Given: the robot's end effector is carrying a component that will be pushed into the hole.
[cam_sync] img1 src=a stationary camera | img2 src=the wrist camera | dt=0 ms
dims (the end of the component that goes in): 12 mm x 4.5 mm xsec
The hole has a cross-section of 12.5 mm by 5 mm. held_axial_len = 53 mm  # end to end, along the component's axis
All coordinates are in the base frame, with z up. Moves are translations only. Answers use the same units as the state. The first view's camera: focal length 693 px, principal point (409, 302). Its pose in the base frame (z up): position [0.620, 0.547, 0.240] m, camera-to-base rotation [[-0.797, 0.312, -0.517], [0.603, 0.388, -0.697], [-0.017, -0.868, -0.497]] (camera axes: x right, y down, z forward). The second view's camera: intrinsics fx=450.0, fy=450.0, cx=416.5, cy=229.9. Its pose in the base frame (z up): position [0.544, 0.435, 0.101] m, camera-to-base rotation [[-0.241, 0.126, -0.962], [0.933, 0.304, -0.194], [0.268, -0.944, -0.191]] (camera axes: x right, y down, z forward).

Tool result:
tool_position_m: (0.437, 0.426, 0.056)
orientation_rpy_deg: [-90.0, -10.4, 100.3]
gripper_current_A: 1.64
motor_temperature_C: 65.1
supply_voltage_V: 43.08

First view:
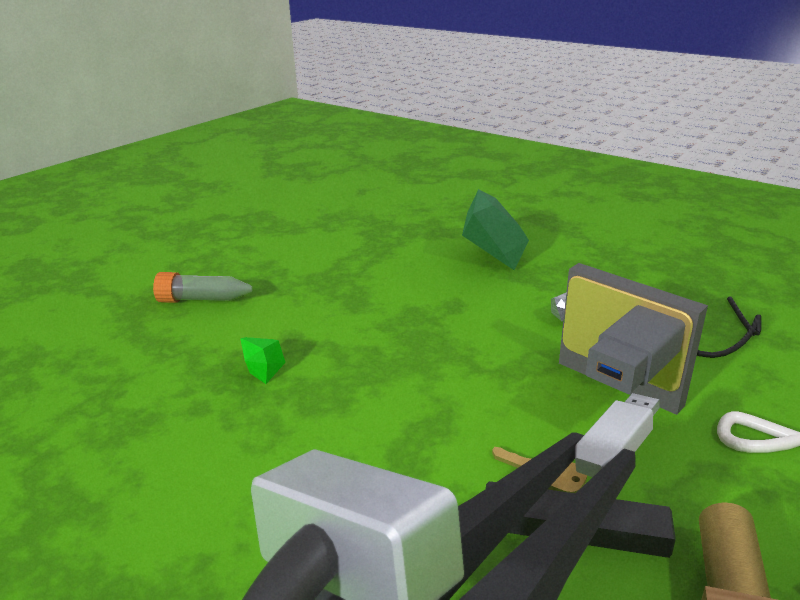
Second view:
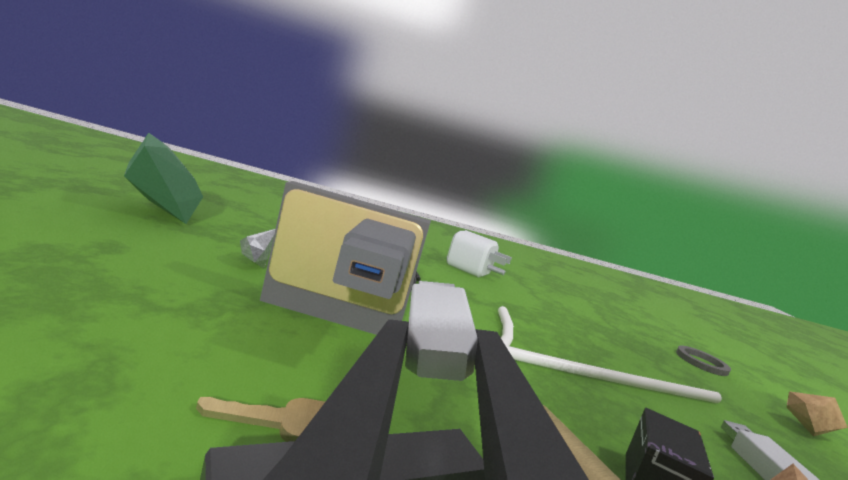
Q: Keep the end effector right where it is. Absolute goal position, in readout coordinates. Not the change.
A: (0.437, 0.426, 0.056)

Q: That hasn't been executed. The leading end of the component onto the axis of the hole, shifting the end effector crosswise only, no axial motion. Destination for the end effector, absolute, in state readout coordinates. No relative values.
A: (0.442, 0.400, 0.049)
